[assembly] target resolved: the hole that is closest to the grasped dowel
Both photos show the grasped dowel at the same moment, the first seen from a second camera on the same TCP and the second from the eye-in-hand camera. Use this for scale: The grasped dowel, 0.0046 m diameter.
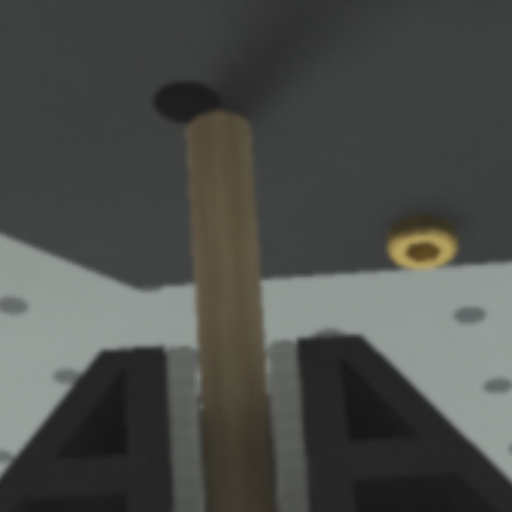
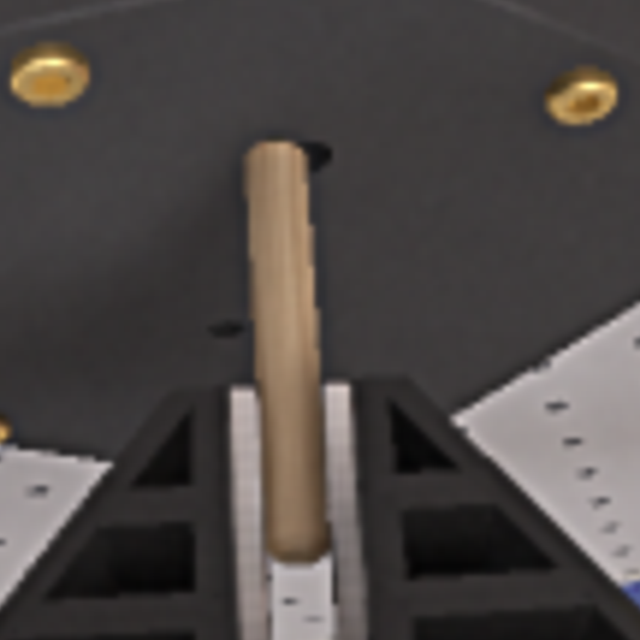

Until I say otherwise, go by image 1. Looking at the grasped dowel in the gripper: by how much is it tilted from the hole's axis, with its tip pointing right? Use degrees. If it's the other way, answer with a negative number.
-4

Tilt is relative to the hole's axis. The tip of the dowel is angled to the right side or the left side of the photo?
It is angled to the left side.
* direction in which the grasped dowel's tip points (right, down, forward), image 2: [-0.05, -0.89, 0.44]
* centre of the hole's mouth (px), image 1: [186, 102]
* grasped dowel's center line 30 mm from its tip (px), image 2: [296, 505]
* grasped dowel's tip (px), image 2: [274, 152]
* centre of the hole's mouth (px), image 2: [302, 158]

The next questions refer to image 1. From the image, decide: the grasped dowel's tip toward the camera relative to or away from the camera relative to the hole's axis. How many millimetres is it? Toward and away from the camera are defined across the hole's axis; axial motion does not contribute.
away, 1.7 mm
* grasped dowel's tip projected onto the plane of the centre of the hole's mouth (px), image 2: [274, 148]
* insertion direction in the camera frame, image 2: [-0.13, -0.91, 0.39]
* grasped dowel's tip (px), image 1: [218, 122]

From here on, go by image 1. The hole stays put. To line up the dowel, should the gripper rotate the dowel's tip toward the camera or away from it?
Rotate the tip 3° away from the camera.

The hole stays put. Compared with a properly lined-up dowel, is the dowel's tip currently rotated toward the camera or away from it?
The tip is rotated 3° toward the camera.
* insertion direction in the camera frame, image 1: [0.02, -0.87, 0.50]
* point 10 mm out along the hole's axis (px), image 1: [181, 216]
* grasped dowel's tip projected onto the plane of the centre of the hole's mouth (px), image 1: [218, 119]
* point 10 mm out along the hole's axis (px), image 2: [319, 268]
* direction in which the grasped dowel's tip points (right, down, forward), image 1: [-0.05, -0.89, 0.44]

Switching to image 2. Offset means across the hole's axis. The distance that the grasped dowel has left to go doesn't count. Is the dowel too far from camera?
No
